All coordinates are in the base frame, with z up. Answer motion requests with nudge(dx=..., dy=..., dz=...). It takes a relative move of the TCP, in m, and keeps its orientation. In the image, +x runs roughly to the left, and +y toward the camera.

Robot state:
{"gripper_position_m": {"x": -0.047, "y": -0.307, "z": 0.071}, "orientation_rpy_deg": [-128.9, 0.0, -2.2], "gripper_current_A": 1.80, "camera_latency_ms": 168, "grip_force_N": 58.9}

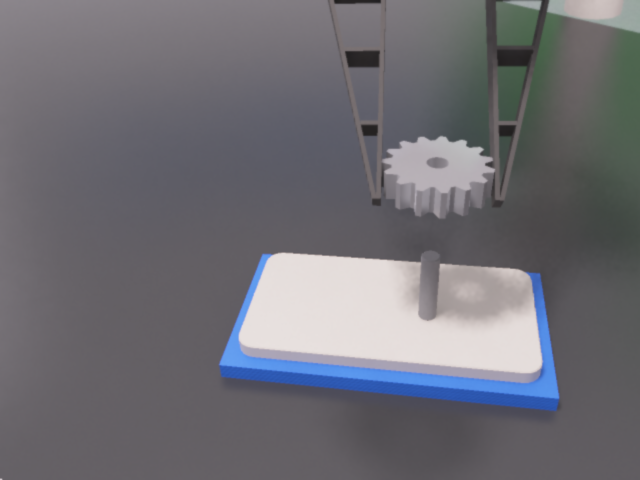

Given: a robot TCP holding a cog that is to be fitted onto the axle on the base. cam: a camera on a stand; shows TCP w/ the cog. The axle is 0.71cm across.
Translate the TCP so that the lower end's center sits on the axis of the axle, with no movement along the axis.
nudge(dx=0.000, dy=0.001, dz=0.000)

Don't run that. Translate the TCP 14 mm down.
nudge(dx=0.000, dy=0.000, dz=-0.014)
